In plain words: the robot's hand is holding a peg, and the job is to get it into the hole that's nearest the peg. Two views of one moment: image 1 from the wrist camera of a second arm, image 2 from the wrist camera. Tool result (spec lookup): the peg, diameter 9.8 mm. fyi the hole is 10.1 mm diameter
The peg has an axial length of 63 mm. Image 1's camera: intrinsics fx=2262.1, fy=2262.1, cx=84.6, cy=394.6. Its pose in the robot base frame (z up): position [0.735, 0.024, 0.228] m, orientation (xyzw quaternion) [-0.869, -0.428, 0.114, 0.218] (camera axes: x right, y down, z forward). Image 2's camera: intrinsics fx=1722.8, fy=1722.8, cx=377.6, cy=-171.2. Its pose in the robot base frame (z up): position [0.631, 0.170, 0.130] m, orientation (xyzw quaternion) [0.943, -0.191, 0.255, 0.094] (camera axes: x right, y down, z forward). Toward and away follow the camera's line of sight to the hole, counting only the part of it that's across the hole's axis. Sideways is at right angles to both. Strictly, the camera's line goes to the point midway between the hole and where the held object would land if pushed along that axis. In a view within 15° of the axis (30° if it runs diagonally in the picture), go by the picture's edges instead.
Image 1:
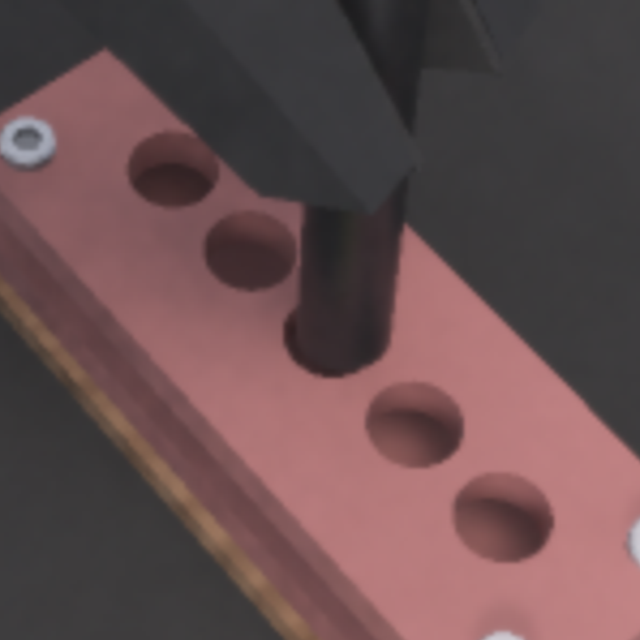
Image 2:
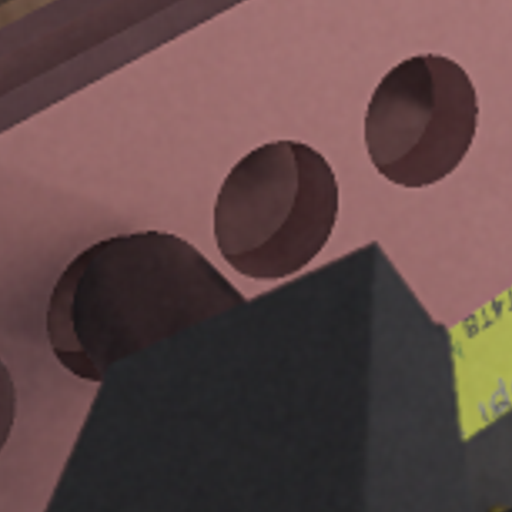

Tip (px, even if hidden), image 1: (342, 341)
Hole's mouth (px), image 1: (330, 335)
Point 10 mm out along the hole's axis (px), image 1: (339, 285)
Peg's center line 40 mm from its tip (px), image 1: (365, 69)
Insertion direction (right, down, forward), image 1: [0.01, 0.48, 0.88]
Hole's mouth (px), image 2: (117, 308)
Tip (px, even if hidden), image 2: (138, 296)
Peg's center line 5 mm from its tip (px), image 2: (159, 321)
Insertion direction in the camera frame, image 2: [-0.52, -0.08, 0.85]
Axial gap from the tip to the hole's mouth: 1 mm
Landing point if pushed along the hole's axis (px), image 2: (135, 293)
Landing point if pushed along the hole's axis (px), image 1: (342, 344)
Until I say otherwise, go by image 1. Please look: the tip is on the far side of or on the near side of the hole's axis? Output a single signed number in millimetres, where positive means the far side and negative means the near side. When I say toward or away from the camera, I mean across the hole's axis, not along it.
-1
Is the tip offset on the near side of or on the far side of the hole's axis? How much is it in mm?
Near side, 1 mm
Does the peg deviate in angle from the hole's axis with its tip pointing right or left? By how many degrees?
Right, 3°
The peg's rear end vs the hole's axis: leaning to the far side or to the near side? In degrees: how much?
Far side, 7°
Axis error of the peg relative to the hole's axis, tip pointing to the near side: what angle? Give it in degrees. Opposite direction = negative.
7
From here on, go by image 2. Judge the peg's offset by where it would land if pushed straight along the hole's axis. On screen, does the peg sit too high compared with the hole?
Yes
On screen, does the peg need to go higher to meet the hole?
No
